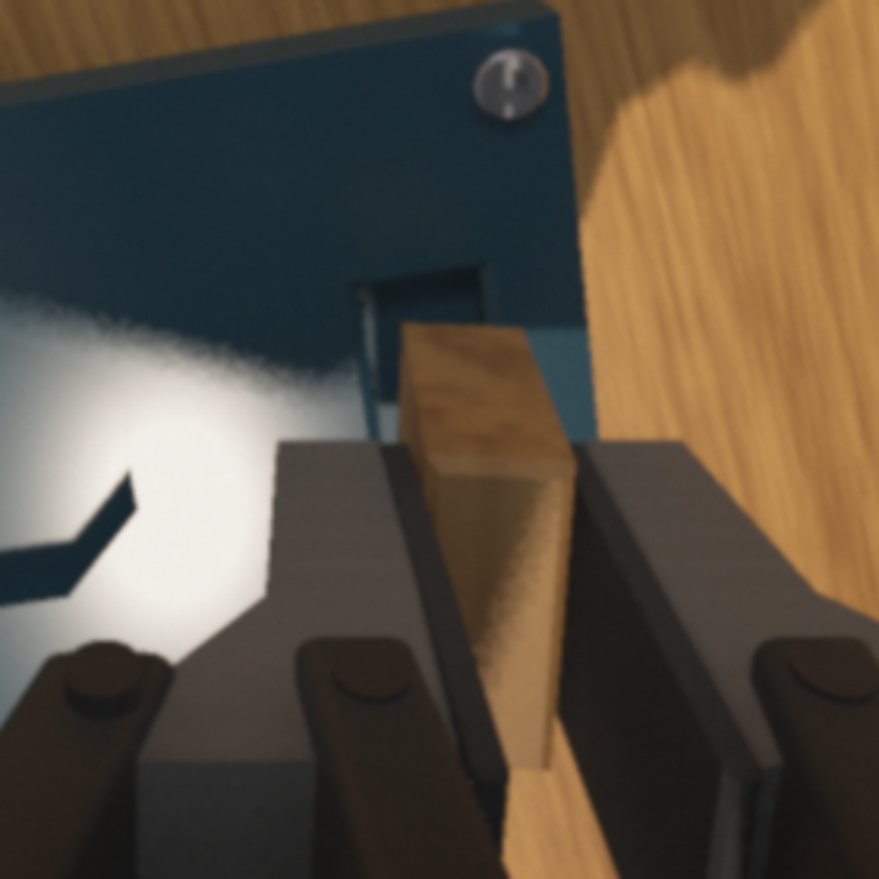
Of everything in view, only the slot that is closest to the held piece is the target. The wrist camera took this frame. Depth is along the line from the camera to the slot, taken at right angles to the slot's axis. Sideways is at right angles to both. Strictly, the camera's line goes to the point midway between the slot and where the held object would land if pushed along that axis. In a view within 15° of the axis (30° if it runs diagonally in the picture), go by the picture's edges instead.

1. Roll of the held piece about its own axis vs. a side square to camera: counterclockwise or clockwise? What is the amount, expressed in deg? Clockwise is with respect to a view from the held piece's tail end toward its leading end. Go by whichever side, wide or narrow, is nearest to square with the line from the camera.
14.0° clockwise

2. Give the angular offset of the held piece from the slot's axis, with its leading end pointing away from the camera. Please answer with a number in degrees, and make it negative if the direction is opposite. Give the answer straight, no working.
4.8

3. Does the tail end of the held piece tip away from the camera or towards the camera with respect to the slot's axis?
Towards

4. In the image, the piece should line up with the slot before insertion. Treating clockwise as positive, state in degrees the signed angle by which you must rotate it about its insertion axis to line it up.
-9.7°

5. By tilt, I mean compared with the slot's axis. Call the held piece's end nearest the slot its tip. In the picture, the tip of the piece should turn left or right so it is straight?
left

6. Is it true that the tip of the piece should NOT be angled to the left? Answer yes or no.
no

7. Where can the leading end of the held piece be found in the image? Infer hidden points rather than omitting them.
(453, 452)

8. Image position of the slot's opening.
(436, 408)

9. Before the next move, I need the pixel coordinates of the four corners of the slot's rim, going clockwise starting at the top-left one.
(358, 292), (482, 273), (511, 517), (393, 535)

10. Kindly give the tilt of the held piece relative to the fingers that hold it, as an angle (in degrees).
6.3

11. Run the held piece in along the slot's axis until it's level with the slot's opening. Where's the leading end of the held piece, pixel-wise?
(436, 406)
